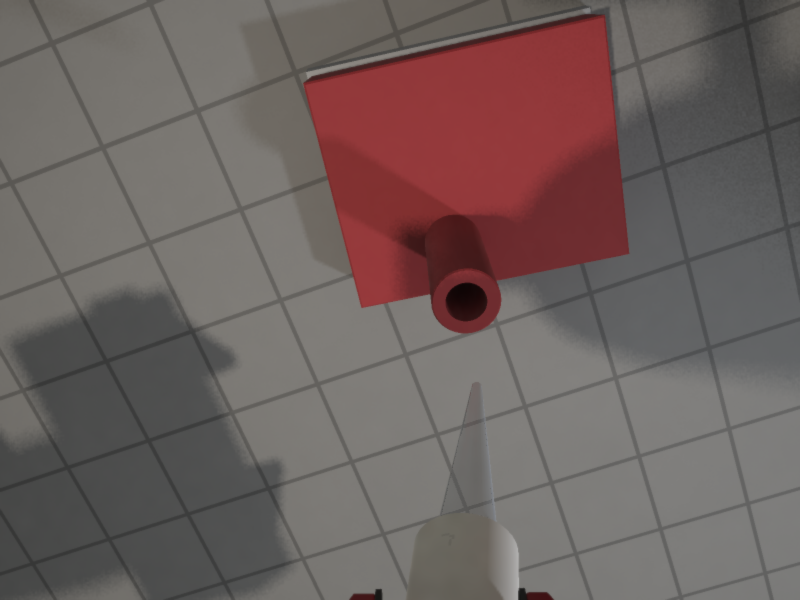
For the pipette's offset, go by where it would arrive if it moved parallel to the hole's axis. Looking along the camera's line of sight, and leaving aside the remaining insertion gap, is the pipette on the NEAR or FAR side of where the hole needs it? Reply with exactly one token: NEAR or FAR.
FAR
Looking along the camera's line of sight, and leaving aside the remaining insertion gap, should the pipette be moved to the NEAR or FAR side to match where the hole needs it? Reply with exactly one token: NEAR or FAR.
NEAR
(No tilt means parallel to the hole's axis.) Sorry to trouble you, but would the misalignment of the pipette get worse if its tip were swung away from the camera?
No
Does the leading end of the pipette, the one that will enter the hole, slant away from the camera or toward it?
toward
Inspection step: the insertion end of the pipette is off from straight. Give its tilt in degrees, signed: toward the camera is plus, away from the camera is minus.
5°
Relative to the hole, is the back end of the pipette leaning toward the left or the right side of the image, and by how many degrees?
Toward the left side, 9 degrees
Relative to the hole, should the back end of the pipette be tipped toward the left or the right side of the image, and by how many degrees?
Toward the right side, 9 degrees
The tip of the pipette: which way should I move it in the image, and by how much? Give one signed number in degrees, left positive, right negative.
9°
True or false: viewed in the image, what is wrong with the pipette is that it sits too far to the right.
False
